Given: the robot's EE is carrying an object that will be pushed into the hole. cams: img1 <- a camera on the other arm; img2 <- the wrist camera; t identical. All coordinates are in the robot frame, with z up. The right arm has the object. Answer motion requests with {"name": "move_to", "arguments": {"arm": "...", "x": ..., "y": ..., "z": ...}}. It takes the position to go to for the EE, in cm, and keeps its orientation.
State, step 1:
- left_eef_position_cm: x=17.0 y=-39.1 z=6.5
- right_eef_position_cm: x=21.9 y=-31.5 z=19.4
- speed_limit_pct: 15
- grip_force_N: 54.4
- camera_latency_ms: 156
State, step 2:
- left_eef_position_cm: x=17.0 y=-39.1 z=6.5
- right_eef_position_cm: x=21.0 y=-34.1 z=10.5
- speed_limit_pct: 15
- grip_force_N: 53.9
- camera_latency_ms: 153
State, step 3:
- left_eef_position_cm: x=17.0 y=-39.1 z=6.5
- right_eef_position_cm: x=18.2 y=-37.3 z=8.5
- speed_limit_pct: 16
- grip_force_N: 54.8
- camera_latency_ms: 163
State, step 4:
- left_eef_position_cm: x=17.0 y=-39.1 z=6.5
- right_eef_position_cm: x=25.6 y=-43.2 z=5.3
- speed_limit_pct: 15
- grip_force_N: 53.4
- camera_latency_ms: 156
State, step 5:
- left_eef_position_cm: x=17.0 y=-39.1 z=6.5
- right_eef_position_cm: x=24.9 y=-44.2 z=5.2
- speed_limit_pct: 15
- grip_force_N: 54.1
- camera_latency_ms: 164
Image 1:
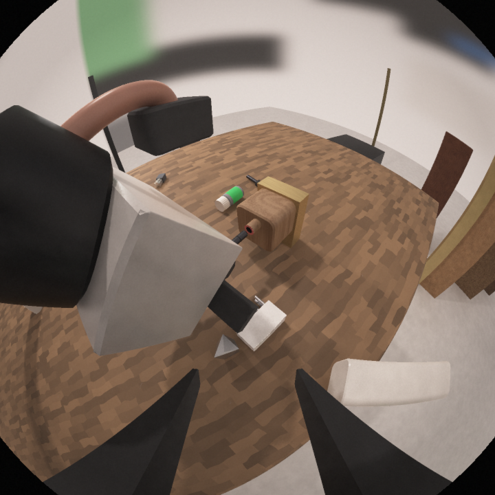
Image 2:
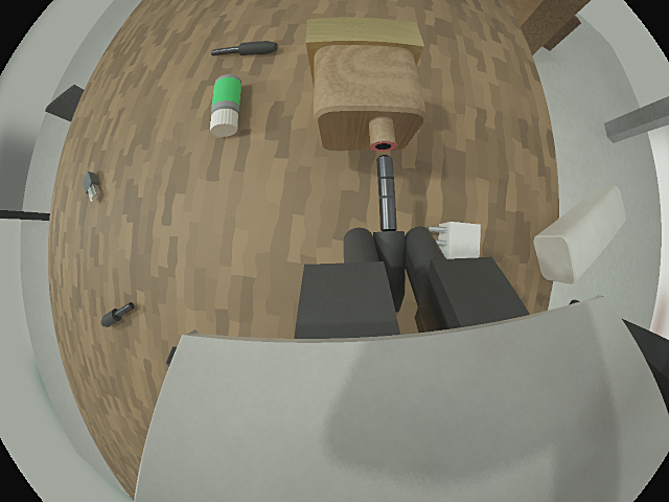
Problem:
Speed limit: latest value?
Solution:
15%
